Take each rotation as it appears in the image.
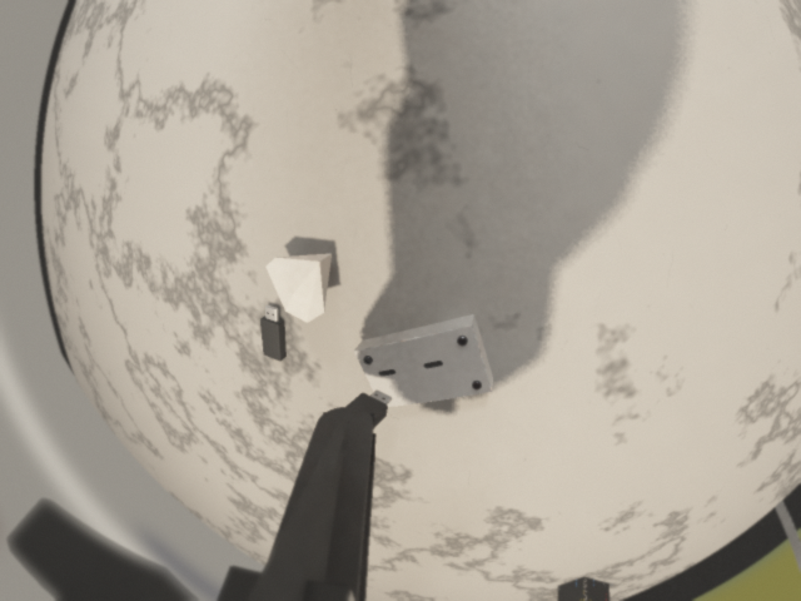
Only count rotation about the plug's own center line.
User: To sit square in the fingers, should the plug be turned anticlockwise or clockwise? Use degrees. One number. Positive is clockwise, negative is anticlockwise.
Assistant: -12
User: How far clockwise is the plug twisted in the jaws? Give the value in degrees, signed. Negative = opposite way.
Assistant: +12
